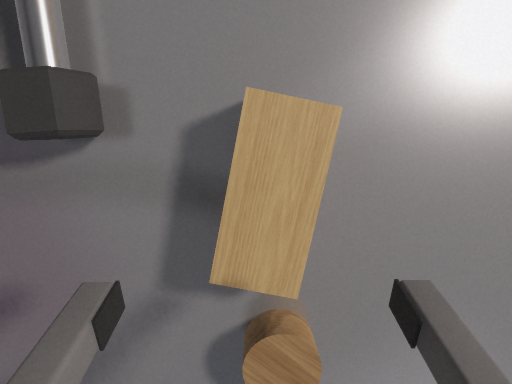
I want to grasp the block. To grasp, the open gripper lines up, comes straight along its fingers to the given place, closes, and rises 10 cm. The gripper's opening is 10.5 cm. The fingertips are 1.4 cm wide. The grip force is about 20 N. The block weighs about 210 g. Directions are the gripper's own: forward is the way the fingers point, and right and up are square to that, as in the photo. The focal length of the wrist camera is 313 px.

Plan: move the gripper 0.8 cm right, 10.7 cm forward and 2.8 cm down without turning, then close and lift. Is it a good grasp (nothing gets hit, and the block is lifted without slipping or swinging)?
Yes.
